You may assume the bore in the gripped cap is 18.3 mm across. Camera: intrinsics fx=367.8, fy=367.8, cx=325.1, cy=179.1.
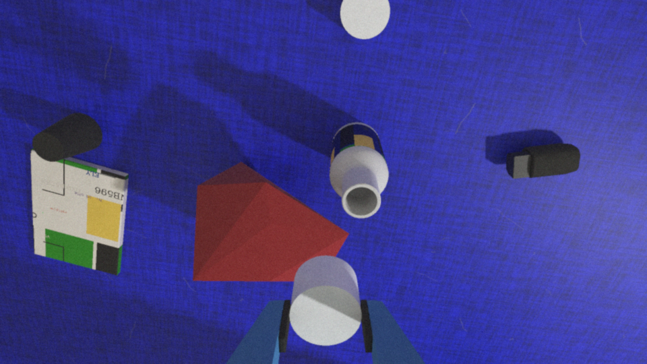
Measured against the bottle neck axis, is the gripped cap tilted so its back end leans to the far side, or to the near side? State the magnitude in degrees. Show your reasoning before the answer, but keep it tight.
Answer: Leading end at x=325, y=282
10 mm back along its center line: x=325, y=299
If it were straight, that would be at x=324, y=302
The difference has a component of 2.1 px to the near side
At about 2.26 px/mm, that's 2.1 / 2.26 = 0.9 mm
Its back end leans asin(0.9 / 10) = 5° that way, so its leading end points to the far side
=> 5° to the near side
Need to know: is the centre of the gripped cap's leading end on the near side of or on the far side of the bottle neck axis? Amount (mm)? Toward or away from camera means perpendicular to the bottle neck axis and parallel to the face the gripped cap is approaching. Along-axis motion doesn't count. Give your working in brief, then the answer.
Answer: Leading end at x=325, y=282, bottle neck at x=361, y=201
Gap along the axis ≈ 28.4 mm
Pushed straight on, it lands at x=328, y=240
Its miss has a component of 38.5 px to the far side
Scale that way ≈ 2.02 px/mm
Offset = 38.5 / 2.02 = 19.1 mm
=> 19.1 mm to the far side
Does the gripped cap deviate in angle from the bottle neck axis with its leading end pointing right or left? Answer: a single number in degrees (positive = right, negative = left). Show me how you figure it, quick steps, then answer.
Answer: Leading end at x=325, y=282
10 mm back along its center line: x=325, y=299
If it were straight, that would be at x=324, y=302
The difference has a component of 1.4 px right
At about 2.9 px/mm, that's 1.4 / 2.9 = 0.5 mm
Its back end leans asin(0.5 / 10) = 3° that way, so its leading end points left
=> -3
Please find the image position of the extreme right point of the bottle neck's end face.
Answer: x=380, y=201
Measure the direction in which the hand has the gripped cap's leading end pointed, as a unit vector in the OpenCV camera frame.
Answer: [0.00, -0.32, 0.95]
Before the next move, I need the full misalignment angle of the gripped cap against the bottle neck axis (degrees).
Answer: 6
